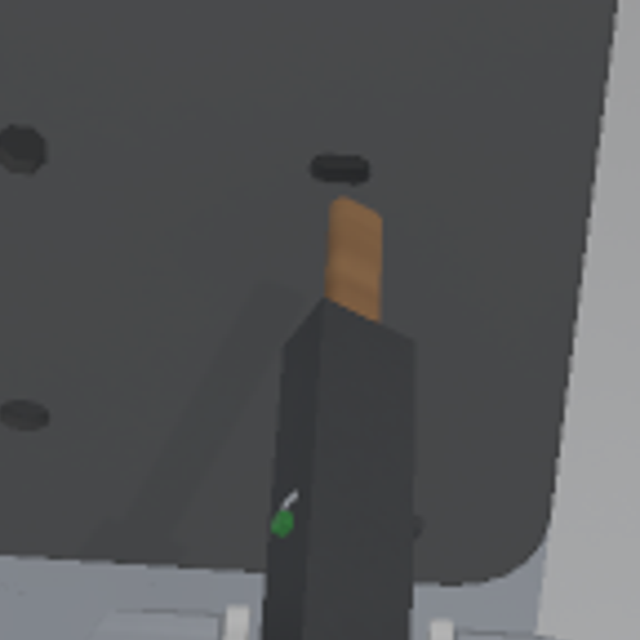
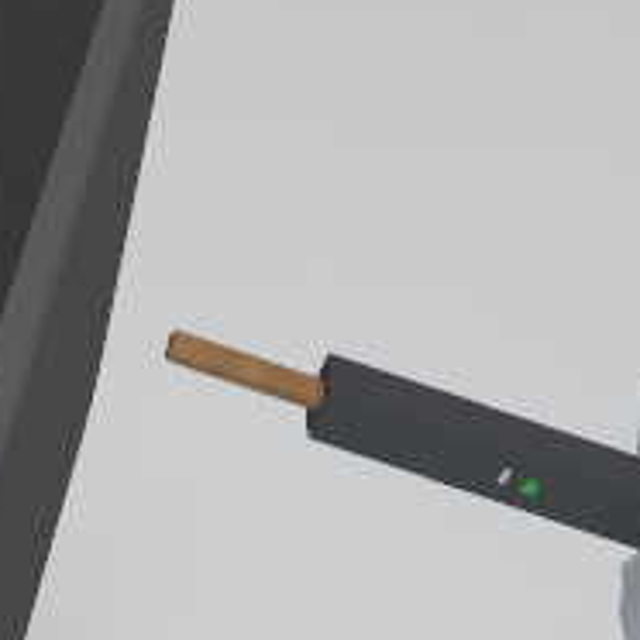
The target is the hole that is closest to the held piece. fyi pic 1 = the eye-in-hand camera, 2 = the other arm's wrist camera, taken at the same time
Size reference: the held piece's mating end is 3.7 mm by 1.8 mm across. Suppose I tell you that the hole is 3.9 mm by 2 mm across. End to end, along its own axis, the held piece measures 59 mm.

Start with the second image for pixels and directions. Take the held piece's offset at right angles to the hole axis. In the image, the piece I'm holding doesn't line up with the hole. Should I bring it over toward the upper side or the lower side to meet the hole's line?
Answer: lower
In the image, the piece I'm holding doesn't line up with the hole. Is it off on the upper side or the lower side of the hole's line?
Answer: upper
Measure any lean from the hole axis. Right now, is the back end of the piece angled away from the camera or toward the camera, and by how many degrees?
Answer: Away from the camera, 7.4 degrees
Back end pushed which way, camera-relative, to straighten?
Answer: Toward the camera.
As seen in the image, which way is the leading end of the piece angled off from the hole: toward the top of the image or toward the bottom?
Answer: top
